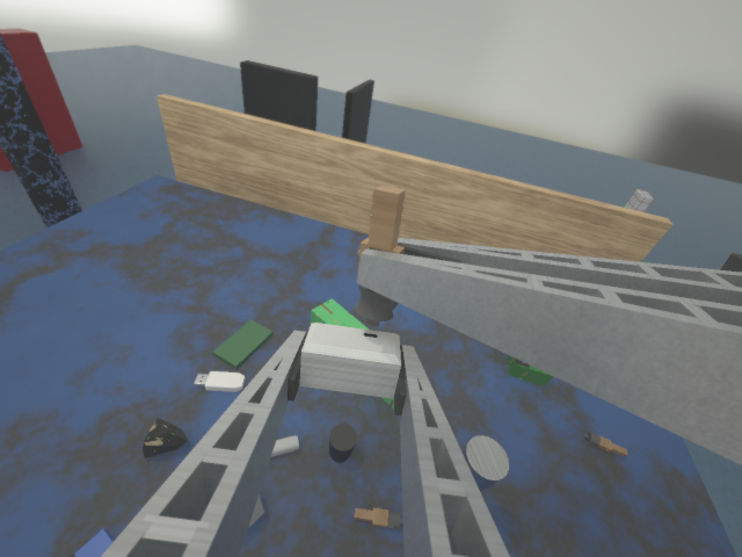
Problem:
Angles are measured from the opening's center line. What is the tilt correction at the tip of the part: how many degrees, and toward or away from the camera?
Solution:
2° toward the camera
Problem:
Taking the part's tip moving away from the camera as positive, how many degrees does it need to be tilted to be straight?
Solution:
-2°
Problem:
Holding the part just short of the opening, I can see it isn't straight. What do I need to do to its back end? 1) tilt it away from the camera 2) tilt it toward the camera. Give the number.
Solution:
1
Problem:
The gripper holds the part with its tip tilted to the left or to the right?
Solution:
The tip is tilted to the right.
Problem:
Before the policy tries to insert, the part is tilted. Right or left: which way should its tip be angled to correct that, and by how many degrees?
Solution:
Left, 2 degrees
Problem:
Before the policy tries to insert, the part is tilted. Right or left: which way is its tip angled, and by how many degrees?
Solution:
Right, 2 degrees
